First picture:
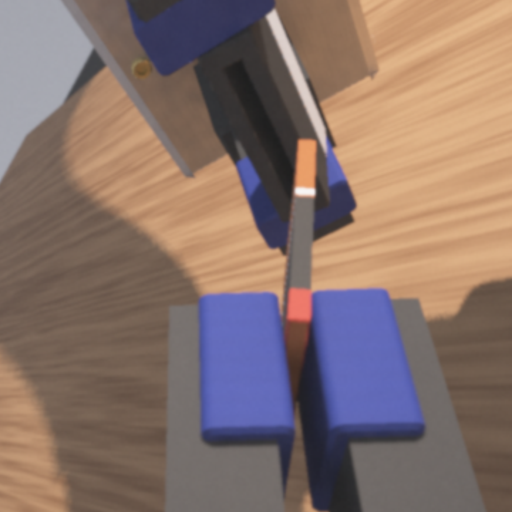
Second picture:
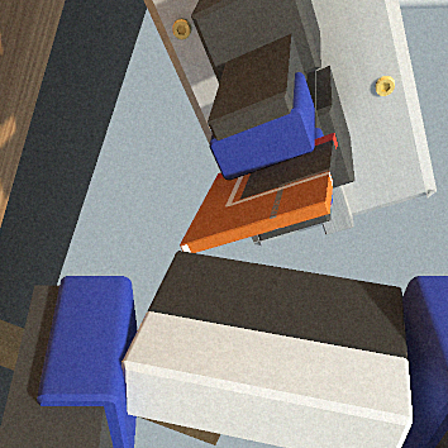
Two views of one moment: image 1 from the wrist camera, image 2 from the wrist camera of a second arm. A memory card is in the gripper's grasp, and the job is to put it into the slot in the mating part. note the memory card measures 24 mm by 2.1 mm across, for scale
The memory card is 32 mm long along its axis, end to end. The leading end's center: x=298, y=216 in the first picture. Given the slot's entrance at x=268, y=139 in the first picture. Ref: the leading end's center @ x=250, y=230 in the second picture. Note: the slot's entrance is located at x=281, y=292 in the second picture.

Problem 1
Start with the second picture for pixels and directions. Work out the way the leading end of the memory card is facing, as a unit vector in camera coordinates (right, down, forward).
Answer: [-0.23, 0.59, -0.78]
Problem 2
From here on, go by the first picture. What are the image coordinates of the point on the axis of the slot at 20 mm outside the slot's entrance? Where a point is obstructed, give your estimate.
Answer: x=265, y=222
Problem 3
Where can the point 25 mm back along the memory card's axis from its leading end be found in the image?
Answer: x=290, y=348
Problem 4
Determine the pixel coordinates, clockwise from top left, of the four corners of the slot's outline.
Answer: x=223, y=69, x=241, y=60, x=308, y=200, x=292, y=206
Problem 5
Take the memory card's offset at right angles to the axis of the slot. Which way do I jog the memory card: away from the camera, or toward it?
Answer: toward
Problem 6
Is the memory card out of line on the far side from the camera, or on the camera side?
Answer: On the far side from the camera, 5.1 mm.
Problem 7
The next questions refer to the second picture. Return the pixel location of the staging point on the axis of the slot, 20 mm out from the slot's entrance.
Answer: x=295, y=223
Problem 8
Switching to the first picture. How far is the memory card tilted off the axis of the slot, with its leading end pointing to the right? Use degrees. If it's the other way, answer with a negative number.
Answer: 2
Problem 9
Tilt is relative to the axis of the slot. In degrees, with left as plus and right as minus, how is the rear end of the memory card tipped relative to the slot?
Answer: +2°
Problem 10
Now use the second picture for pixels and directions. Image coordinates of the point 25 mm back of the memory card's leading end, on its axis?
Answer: x=271, y=171
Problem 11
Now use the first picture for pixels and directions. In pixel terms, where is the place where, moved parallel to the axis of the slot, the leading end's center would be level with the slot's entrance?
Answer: x=297, y=169
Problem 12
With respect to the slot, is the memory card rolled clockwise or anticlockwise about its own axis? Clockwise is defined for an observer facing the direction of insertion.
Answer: Clockwise
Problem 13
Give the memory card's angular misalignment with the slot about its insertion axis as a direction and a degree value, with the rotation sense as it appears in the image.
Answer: clockwise 27 deg
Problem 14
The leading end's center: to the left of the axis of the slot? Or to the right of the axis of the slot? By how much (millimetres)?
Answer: Right, 4.3 mm
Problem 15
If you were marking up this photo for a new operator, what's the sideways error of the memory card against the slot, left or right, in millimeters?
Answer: Right, 4.3 mm
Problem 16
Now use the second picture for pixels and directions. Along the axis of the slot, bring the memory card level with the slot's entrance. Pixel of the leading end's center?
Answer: x=237, y=272
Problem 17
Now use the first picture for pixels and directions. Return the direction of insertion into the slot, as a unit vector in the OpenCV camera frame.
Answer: [0.11, -0.76, 0.64]
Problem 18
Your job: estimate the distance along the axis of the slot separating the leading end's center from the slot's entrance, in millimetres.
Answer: 12.0 mm
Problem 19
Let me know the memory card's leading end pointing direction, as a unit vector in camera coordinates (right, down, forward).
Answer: [0.14, -0.77, 0.62]
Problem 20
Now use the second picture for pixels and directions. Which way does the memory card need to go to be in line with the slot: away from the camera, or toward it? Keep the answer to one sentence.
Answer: It needs to go away from the camera.
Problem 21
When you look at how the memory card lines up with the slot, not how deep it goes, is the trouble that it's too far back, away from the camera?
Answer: No
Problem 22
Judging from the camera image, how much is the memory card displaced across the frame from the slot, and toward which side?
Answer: 6.6 mm toward the left
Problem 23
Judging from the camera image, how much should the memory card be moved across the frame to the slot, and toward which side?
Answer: 6.6 mm toward the right
